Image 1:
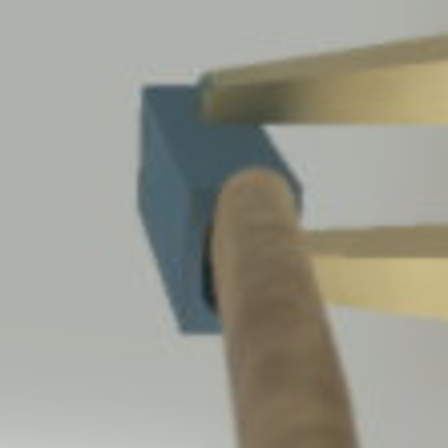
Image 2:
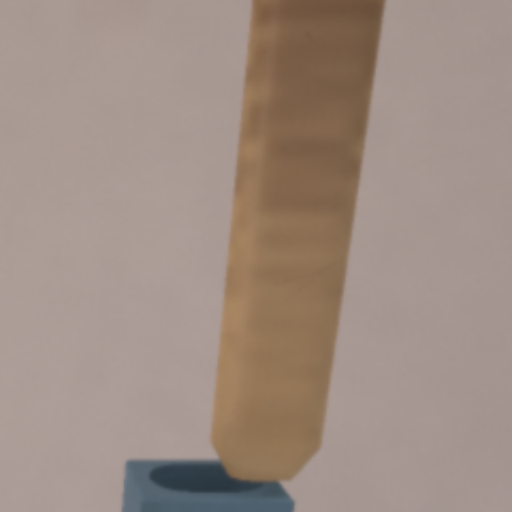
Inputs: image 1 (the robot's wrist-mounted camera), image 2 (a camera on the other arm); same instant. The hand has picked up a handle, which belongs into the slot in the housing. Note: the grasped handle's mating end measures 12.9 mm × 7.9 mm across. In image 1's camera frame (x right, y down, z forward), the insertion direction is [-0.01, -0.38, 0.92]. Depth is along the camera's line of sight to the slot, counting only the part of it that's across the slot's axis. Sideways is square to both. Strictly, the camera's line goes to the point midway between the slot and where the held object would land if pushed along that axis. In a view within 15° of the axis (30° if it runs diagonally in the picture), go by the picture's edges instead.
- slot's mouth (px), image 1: (241, 264)
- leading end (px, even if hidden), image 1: (249, 211)
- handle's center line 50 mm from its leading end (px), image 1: (292, 421)
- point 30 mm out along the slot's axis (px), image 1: (299, 383)
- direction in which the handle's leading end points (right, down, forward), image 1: [0.10, -0.38, 0.92]
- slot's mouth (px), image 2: (205, 477)
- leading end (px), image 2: (260, 475)
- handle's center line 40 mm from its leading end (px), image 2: (304, 108)
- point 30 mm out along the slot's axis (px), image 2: (238, 216)
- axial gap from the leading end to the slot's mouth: 0 mm
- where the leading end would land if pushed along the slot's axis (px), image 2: (260, 478)
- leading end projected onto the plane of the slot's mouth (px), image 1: (248, 210)
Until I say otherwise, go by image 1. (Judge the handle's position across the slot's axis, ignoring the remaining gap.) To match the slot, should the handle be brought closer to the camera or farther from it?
Farther
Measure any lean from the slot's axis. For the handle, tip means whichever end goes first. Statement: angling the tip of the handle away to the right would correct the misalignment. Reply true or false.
false
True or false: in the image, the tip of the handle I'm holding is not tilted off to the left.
True
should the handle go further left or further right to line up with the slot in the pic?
further left
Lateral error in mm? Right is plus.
3 mm
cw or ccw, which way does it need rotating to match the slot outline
ccw
